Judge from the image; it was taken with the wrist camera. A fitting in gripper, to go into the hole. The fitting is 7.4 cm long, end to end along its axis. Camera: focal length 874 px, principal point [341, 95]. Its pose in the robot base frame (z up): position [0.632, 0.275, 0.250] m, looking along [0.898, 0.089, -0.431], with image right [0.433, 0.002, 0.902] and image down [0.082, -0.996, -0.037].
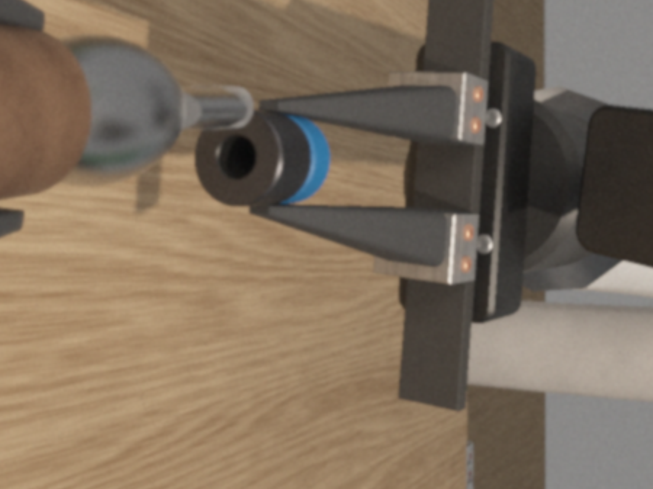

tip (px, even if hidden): [238, 106]
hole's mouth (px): [236, 156]
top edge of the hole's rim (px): [238, 135]
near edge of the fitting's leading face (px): [252, 108]
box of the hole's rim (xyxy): [217, 135, 255, 178]
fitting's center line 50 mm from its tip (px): [50, 110]
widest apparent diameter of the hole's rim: 43 px
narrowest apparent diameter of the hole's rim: 38 px
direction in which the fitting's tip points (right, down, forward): [0.31, 0.00, 0.95]
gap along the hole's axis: 7 mm
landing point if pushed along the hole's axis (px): [256, 109]
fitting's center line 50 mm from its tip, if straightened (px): [29, 74]
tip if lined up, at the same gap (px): [217, 156]
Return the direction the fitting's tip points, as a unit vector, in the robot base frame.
[0.99, 0.08, -0.13]
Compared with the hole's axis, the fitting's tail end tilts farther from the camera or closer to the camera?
closer
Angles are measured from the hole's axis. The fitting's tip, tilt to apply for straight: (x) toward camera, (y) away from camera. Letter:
x
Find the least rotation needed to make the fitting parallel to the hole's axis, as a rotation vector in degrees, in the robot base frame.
[0, -3, -5]
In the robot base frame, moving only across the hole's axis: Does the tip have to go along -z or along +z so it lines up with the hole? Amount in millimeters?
-z, 4 mm
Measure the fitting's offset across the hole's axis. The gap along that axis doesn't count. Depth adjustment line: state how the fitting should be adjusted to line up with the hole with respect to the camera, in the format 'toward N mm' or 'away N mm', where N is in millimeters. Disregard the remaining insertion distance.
away 3 mm
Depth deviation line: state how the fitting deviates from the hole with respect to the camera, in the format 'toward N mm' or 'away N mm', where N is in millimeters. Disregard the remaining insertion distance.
toward 3 mm
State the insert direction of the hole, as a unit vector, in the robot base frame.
[1.00, 0.00, -0.08]
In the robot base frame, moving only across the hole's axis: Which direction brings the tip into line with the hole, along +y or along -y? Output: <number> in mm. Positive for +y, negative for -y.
-8
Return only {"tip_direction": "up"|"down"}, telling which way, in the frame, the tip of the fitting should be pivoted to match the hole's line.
{"tip_direction": "down"}
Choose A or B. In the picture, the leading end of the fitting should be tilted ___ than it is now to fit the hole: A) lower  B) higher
A
